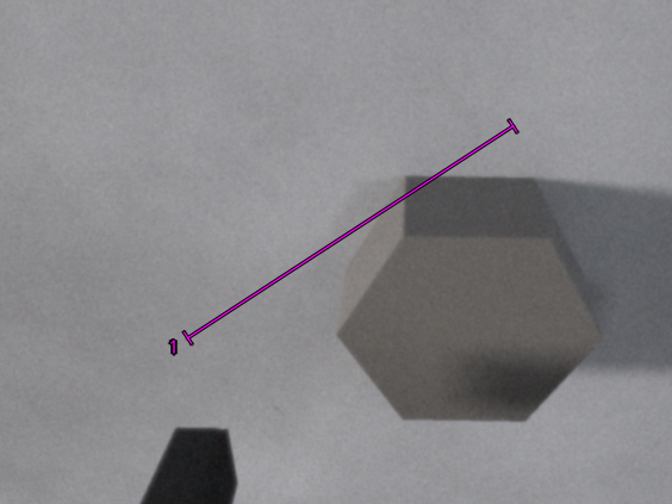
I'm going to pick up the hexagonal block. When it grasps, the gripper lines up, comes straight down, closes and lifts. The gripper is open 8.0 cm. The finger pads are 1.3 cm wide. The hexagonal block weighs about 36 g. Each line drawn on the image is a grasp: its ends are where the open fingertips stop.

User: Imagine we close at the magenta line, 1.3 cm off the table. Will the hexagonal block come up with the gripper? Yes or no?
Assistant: No
